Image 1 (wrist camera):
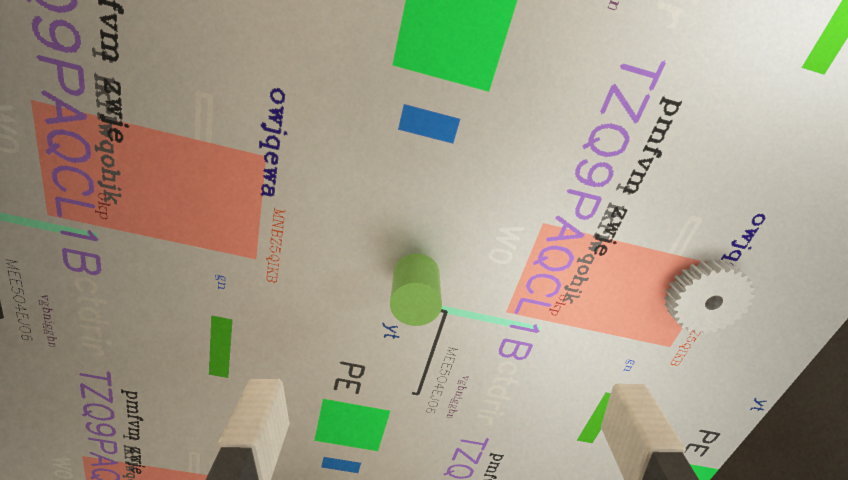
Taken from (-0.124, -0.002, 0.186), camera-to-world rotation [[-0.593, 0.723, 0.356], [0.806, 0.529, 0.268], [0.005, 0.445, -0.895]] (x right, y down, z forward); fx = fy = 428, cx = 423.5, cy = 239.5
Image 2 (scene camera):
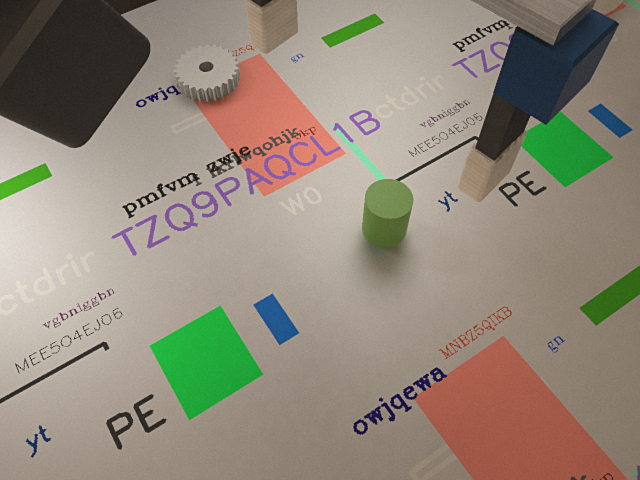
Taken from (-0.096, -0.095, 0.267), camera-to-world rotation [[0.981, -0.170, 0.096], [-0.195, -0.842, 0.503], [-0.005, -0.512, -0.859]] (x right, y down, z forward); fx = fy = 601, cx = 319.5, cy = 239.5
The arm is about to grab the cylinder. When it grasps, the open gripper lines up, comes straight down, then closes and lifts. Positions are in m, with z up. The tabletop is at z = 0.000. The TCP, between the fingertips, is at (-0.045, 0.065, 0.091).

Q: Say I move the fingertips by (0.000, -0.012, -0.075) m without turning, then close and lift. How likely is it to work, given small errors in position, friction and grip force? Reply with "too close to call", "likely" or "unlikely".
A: too close to call
